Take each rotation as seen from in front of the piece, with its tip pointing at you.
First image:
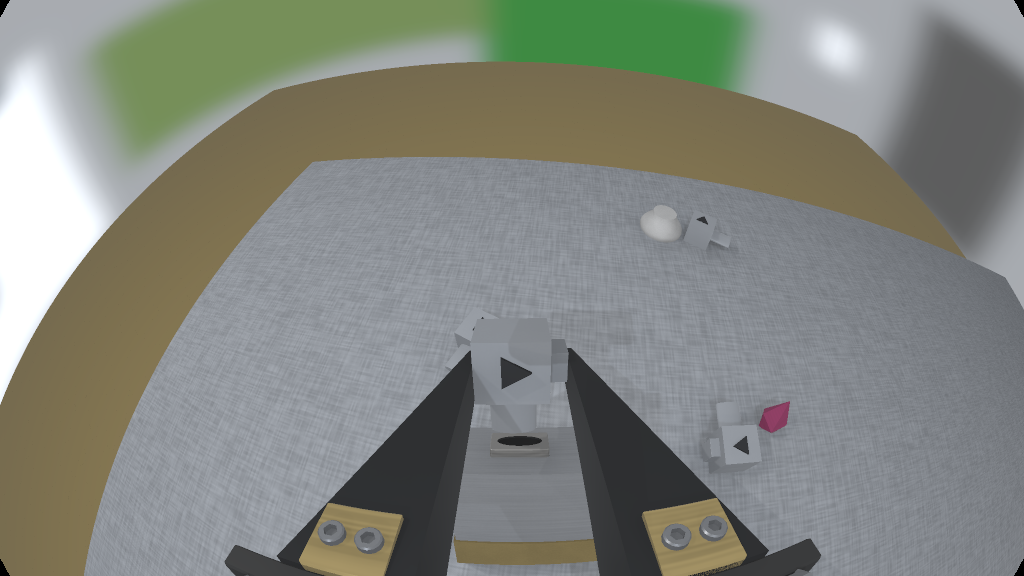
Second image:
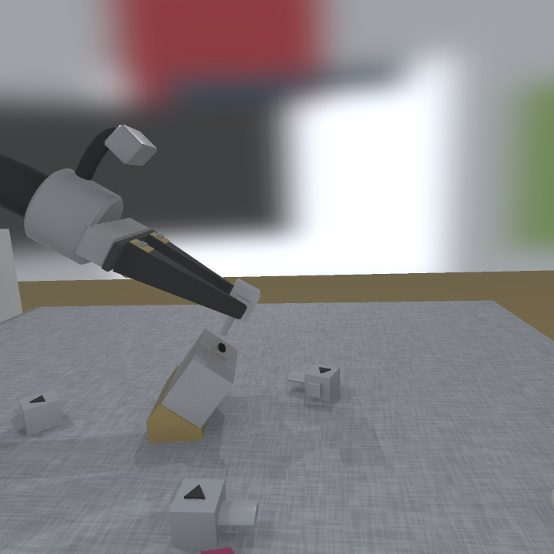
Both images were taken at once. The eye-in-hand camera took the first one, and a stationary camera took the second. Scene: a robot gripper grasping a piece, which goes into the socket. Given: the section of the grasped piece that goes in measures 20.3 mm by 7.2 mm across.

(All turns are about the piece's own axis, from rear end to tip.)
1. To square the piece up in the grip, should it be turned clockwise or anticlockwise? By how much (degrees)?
0°
